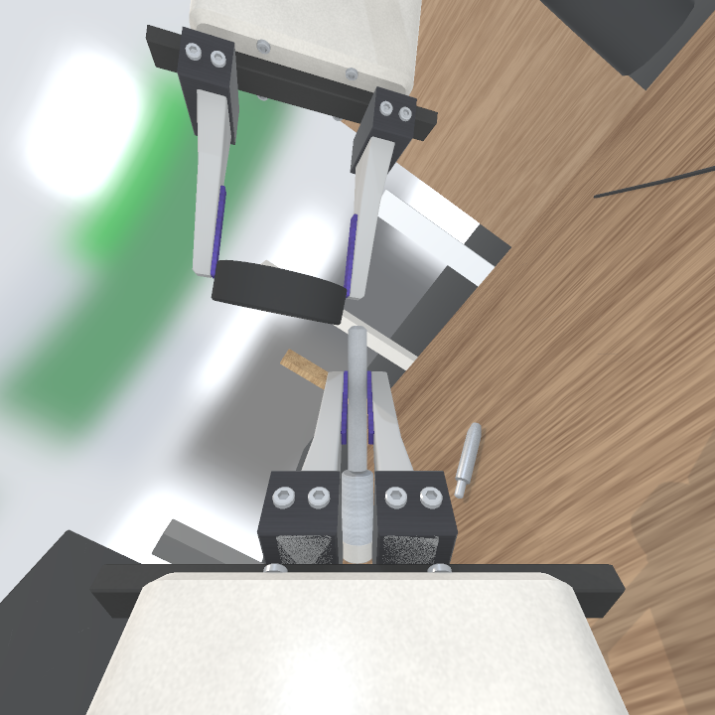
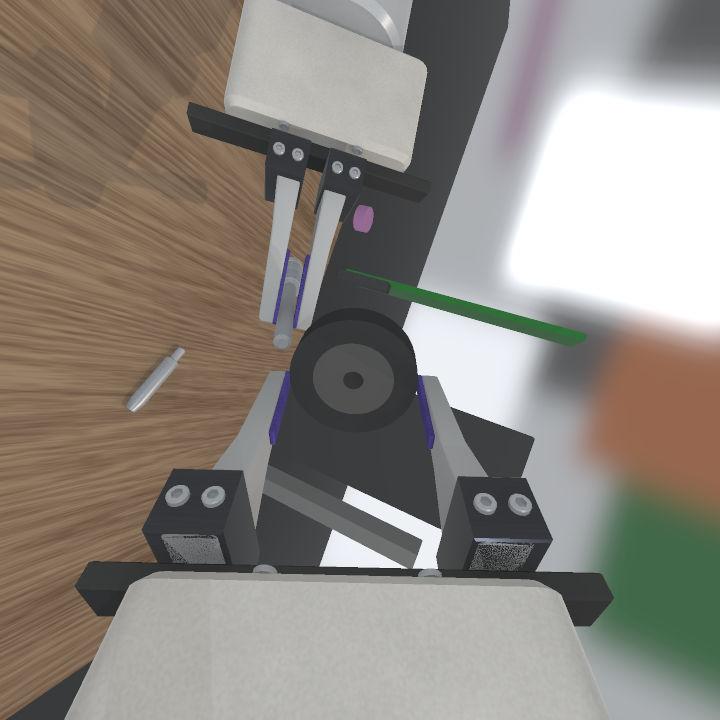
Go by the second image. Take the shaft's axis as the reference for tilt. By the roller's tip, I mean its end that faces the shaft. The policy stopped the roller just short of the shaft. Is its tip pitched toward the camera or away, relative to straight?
Its tip is pitched away from the camera.
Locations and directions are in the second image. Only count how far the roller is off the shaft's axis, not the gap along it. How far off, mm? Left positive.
-31.5 mm
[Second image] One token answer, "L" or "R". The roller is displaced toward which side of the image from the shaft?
R
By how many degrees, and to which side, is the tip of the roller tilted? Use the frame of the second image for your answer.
9.8° to the right
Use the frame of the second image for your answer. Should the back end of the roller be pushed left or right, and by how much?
Right, 9.8°
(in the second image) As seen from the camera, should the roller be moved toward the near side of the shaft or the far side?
near
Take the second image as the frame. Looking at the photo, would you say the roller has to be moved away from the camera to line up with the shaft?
No
